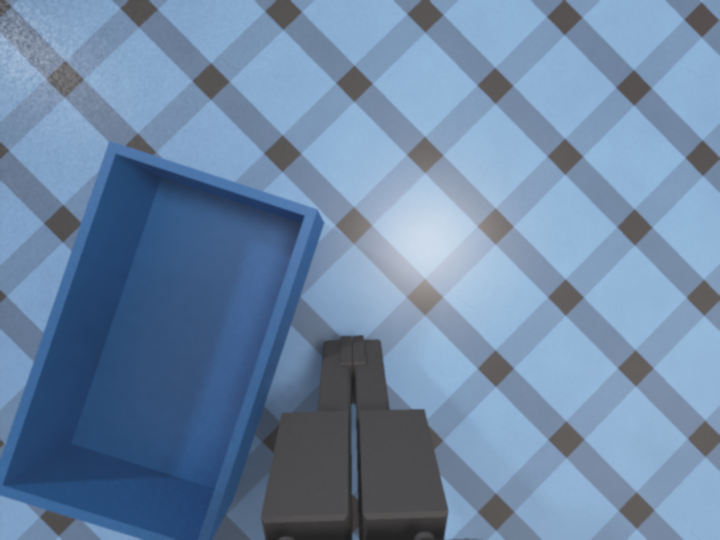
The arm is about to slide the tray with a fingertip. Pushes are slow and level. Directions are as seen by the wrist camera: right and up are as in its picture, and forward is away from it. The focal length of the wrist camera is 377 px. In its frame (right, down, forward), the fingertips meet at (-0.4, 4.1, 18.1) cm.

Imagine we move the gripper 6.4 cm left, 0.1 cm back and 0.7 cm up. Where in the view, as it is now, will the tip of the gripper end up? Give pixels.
(217, 340)

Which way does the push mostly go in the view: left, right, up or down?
left

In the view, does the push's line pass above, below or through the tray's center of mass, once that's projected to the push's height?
Through it

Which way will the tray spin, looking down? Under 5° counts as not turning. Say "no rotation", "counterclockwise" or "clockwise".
no rotation

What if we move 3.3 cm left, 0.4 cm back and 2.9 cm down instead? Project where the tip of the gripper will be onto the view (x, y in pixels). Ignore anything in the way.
(282, 418)

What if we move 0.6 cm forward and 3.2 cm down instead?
(352, 417)
